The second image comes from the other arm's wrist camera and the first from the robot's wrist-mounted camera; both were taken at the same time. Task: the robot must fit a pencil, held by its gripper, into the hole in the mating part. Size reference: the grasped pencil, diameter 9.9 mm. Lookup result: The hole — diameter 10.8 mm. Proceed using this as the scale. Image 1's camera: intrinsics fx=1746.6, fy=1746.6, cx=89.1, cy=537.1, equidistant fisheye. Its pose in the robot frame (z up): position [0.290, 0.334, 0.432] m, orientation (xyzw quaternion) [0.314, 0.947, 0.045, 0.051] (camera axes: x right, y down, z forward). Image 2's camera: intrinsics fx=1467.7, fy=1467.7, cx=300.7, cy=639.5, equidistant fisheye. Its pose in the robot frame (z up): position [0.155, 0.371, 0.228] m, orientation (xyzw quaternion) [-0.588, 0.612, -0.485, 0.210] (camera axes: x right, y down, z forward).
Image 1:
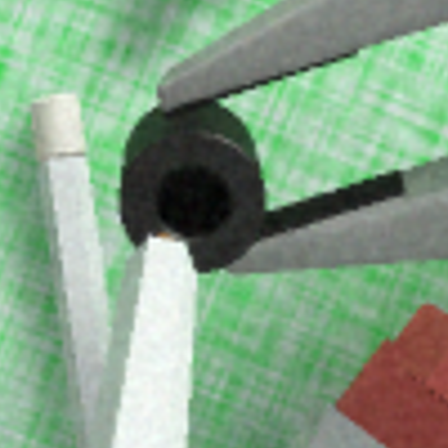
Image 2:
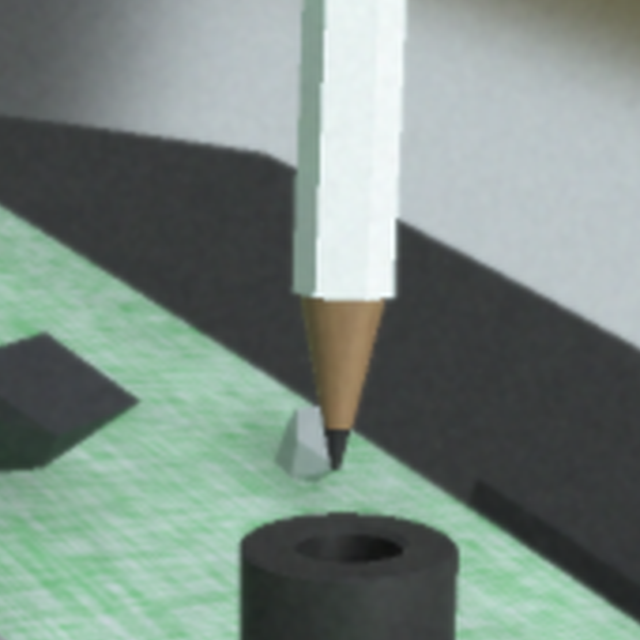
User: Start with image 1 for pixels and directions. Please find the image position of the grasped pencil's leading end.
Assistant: (165, 235)
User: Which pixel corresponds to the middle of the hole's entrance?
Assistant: (193, 204)
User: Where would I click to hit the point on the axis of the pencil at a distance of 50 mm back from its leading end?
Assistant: (151, 344)
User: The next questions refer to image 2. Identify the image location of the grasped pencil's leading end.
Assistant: (335, 469)
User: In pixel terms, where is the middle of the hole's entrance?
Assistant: (349, 542)
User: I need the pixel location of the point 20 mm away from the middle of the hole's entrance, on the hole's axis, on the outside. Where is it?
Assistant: (353, 344)
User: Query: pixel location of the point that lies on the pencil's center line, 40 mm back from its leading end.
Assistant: (351, 71)
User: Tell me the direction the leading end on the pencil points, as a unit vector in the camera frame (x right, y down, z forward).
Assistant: [-0.03, 0.94, 0.34]
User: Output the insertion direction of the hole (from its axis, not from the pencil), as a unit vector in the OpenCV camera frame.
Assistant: [-0.01, 0.93, 0.37]
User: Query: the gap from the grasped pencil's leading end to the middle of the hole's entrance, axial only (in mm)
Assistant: 6.2 mm
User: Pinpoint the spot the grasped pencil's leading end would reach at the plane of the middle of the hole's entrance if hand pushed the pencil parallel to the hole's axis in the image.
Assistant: (334, 528)
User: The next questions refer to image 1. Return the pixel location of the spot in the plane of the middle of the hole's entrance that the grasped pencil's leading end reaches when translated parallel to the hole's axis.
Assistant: (165, 224)
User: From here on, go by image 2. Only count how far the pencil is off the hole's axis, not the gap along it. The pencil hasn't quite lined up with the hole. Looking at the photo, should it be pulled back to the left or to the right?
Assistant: It should be pulled back to the right.
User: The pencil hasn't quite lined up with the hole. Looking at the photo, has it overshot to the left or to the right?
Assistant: It has overshot to the left.
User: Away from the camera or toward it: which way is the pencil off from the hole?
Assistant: away
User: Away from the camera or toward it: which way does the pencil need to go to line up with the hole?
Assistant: toward
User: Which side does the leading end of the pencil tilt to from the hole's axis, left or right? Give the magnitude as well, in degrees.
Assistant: Left, 1.3°
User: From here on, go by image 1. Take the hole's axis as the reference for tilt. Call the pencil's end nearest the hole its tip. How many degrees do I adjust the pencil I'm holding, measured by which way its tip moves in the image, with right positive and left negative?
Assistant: -2.0°
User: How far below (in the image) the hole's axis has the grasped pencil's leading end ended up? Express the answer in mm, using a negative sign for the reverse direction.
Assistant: 3.2
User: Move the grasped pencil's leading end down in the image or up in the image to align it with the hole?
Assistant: Up
